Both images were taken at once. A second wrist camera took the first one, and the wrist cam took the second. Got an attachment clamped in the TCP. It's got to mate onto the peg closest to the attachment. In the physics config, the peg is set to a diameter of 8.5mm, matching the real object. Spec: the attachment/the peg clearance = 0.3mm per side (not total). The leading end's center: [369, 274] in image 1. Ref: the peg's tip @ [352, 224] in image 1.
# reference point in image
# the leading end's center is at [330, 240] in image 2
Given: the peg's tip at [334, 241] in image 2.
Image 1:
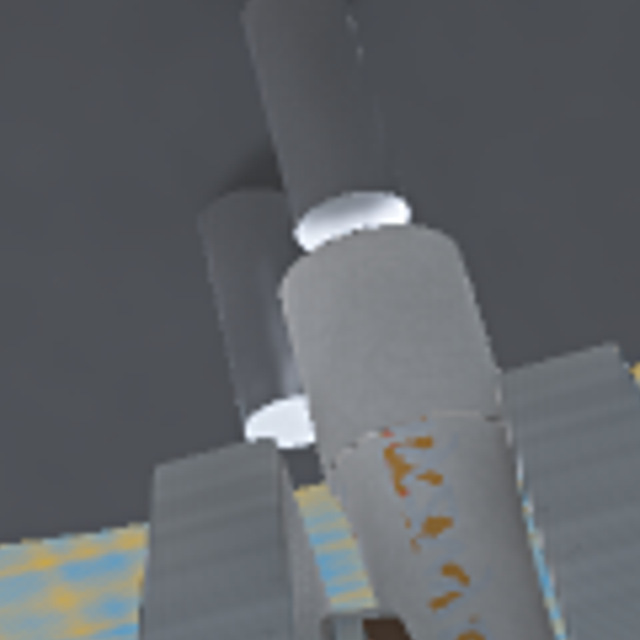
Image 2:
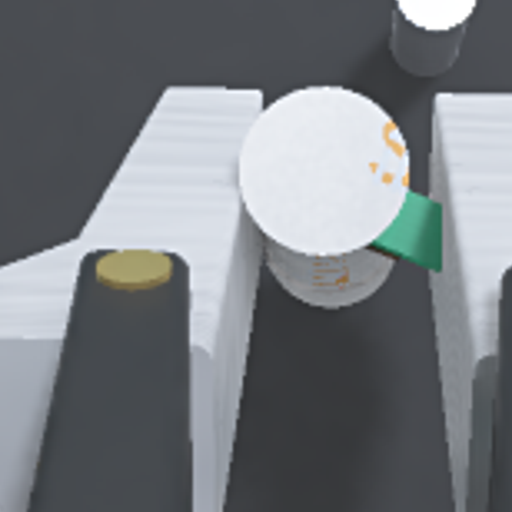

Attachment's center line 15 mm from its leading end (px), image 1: [422, 463]
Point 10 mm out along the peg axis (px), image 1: [384, 343]
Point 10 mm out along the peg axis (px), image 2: [333, 227]
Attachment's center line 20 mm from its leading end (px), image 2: [327, 211]
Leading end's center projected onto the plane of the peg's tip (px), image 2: [331, 246]
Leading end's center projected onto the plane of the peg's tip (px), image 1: [354, 219]
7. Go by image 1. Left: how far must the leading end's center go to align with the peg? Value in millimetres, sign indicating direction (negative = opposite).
0
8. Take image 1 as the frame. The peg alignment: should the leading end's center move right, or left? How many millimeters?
0 mm
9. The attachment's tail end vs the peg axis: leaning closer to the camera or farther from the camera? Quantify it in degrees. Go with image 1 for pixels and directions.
1° closer
